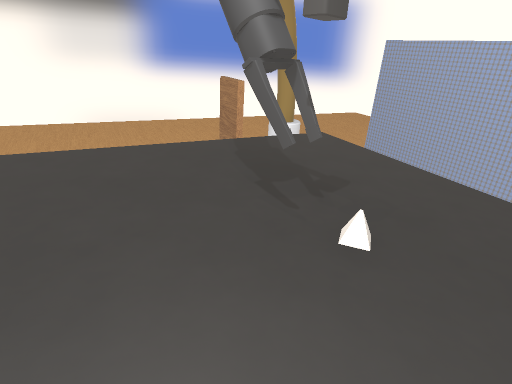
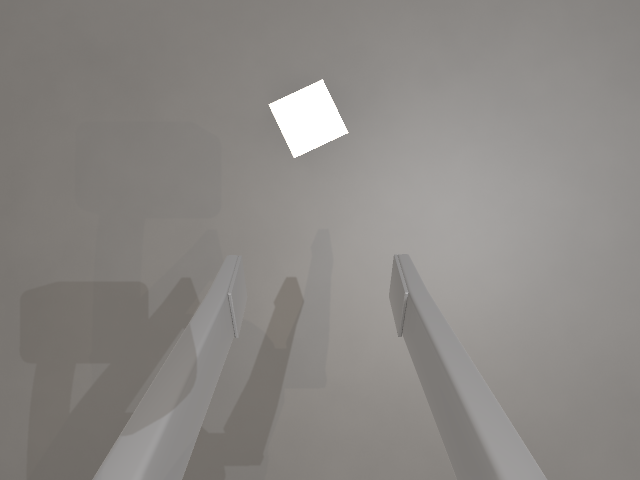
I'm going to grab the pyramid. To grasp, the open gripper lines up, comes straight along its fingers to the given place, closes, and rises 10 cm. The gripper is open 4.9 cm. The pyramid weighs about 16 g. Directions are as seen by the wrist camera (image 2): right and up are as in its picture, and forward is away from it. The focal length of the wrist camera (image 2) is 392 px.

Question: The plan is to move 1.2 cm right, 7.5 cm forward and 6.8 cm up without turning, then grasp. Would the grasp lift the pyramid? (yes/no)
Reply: no
